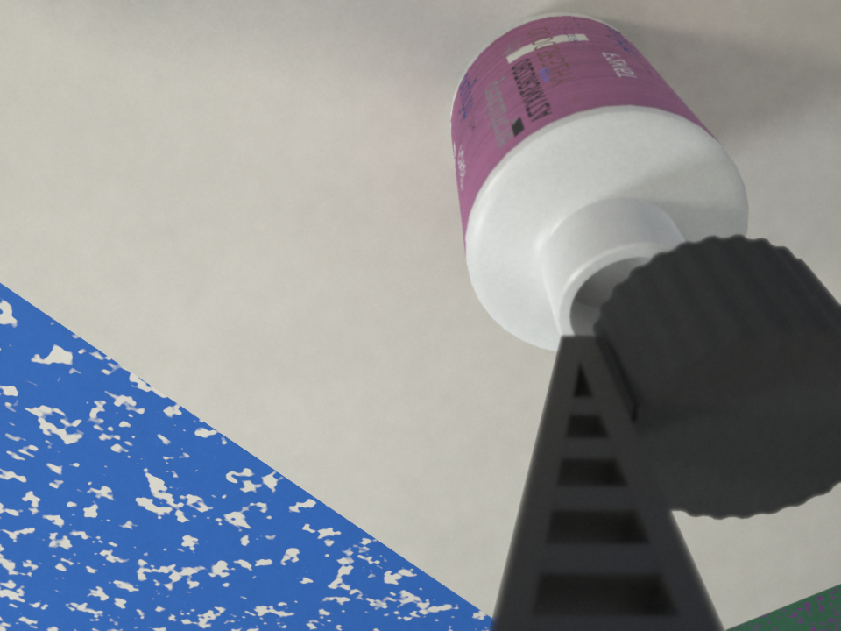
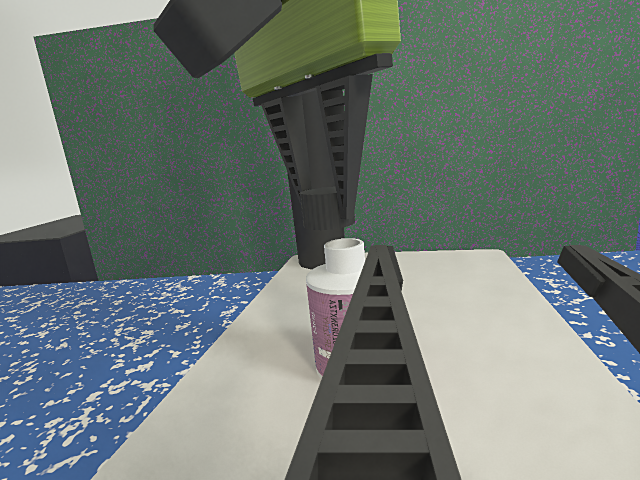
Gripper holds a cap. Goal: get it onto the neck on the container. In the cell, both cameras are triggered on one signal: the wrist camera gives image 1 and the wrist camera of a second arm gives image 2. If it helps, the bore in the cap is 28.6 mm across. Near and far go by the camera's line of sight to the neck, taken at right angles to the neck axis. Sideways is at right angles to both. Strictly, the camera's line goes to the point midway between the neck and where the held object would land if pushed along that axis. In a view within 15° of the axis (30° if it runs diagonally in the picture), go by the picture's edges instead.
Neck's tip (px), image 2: [343, 243]
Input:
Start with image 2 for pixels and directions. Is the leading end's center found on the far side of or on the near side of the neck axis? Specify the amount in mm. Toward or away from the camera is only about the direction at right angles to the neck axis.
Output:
1.7 mm to the far side
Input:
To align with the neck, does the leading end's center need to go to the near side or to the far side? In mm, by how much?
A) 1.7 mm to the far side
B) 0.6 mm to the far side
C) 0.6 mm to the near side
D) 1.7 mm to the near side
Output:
D
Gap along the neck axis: 13.9 mm
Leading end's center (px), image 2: [329, 223]
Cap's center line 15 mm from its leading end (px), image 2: [327, 201]
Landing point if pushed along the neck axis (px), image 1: [676, 282]
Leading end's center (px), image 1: [702, 331]
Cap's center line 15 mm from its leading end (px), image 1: [738, 396]
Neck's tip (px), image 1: [632, 309]
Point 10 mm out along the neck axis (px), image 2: [342, 228]
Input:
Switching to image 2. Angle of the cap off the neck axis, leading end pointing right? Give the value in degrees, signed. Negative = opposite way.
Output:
0
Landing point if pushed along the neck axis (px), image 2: [331, 243]
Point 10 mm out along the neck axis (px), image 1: [647, 344]
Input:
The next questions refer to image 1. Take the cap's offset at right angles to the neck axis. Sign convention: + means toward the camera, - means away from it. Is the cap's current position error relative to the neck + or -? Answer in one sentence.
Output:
The error is +.
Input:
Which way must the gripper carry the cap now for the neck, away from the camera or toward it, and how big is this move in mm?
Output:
Away from the camera, 1.6 mm.
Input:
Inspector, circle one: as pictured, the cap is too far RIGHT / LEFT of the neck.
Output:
Right
